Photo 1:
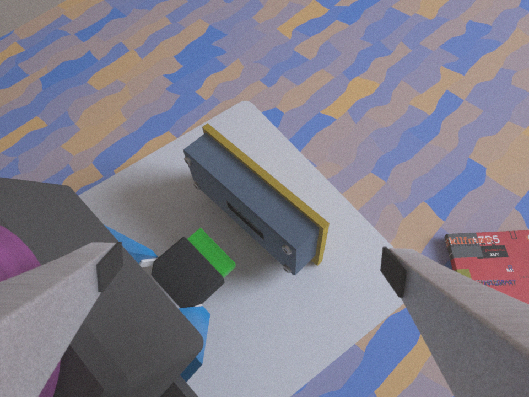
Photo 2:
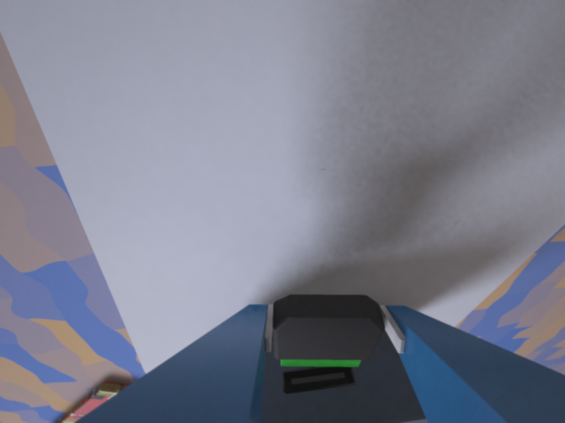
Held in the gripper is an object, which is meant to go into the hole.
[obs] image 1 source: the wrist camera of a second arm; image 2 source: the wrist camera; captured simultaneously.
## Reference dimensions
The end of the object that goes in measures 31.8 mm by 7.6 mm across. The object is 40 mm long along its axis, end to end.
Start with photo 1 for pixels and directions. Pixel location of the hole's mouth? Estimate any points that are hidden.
(244, 219)

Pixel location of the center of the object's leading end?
(218, 247)

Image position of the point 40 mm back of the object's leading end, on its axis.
(166, 292)

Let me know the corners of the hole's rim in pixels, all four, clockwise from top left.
(226, 201), (262, 233), (263, 239), (228, 207)

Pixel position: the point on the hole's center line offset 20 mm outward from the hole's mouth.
(221, 240)

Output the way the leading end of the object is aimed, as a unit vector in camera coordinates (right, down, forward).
[0.71, -0.63, 0.31]

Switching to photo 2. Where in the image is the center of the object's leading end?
(318, 356)

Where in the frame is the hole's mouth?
(318, 377)

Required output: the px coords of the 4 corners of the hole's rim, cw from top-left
(283, 372), (349, 364), (354, 382), (285, 391)

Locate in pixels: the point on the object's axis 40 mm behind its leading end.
(329, 306)

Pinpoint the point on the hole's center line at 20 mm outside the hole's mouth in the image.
(322, 360)

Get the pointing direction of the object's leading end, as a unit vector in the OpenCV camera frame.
[0.00, 0.75, 0.66]

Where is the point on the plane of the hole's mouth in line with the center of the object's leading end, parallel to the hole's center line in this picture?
(314, 378)

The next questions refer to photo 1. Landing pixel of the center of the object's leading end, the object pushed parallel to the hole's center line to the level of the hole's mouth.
(246, 221)

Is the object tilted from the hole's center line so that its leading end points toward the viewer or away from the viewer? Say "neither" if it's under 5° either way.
neither

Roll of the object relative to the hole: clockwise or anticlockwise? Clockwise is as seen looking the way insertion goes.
clockwise

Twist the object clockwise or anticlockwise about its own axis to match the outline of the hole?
anticlockwise

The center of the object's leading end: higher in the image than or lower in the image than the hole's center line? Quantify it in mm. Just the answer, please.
lower, 1.7 mm

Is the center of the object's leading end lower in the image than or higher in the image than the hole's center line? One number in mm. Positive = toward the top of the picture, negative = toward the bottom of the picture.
-1.7

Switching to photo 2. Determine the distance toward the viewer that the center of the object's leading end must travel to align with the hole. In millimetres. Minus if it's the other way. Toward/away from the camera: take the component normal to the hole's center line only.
-0.7

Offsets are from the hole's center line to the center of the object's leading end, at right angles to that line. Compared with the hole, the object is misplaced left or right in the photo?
Left
